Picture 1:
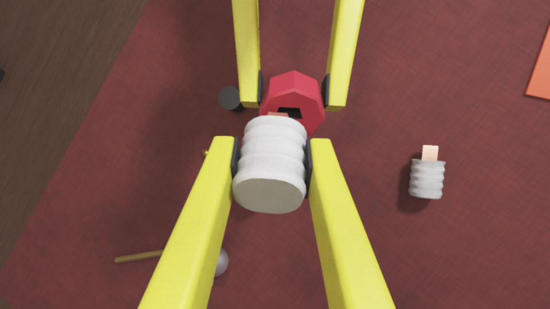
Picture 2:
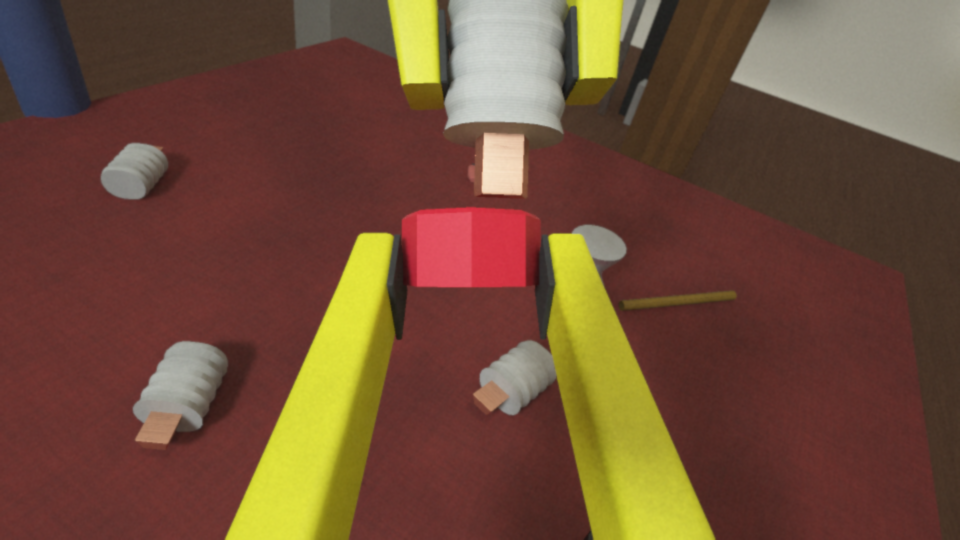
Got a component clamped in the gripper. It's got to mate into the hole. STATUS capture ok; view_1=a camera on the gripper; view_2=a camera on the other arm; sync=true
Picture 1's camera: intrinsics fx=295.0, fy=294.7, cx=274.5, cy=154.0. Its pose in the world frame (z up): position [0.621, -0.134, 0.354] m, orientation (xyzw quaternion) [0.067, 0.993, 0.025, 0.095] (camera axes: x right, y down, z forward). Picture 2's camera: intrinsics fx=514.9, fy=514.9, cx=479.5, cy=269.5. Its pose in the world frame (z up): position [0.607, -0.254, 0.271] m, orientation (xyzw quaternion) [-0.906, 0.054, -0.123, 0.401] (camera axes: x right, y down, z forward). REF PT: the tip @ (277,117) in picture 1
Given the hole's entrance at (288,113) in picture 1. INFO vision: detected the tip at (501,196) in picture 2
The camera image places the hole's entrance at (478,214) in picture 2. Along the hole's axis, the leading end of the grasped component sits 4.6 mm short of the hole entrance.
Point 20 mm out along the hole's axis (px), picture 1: (288,138)
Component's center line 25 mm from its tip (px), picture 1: (273,150)
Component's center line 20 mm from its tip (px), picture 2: (504,118)
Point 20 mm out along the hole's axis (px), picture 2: (478,136)
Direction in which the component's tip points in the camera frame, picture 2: [-0.04, 1.00, -0.02]
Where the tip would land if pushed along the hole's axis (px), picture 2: (501,213)
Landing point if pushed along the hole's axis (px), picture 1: (278,111)
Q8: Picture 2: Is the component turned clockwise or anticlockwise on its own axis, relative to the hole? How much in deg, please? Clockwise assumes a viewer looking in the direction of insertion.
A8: 0.0°
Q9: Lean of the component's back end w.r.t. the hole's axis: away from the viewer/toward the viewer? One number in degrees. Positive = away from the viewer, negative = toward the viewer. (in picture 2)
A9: 0.9
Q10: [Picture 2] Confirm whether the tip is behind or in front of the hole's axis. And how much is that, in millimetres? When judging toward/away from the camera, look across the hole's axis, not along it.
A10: 0.4 mm in front
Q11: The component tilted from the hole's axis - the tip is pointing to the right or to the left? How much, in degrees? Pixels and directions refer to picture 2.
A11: 2.1° left
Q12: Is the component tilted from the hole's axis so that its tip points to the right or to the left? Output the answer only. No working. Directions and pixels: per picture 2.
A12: Left
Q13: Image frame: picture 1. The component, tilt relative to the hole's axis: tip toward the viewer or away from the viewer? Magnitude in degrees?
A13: 0.8° toward
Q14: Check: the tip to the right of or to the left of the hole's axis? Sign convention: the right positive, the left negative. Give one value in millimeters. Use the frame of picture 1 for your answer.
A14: -5.8
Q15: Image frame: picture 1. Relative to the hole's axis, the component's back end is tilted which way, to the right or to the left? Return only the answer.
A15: Left
